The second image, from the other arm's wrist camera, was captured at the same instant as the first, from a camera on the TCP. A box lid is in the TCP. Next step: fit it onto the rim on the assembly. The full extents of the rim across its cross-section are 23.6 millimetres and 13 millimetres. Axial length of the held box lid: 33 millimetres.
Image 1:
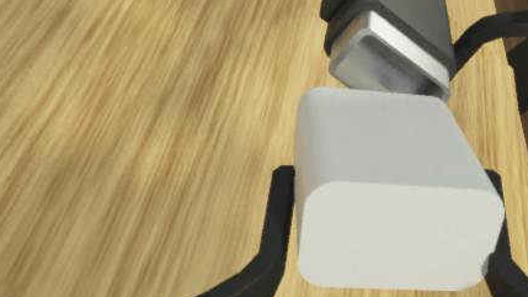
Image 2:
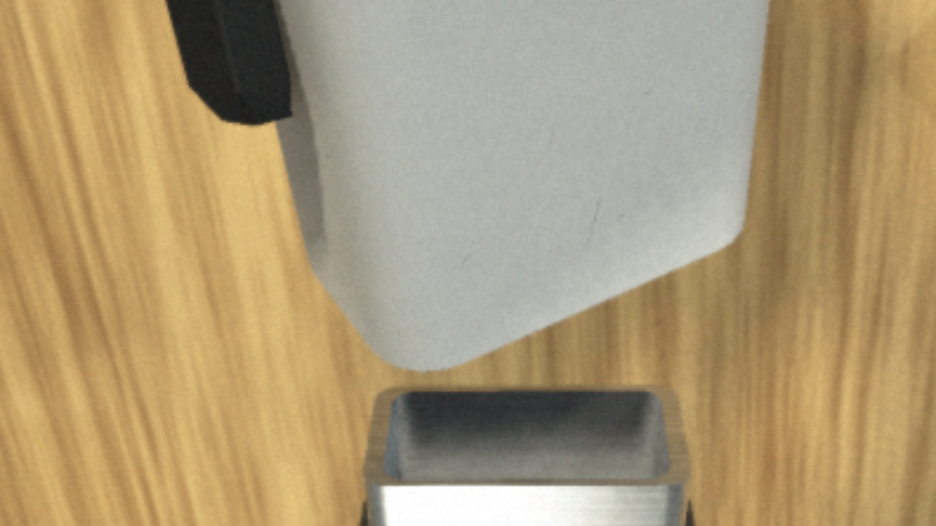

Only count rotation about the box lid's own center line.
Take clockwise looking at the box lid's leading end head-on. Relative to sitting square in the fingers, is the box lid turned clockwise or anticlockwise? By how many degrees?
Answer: 8° anticlockwise
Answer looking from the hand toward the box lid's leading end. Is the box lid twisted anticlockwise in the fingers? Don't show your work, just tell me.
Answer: no
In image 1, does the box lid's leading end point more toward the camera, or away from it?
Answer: away
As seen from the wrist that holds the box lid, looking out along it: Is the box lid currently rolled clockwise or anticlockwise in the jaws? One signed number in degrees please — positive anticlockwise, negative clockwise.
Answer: -8
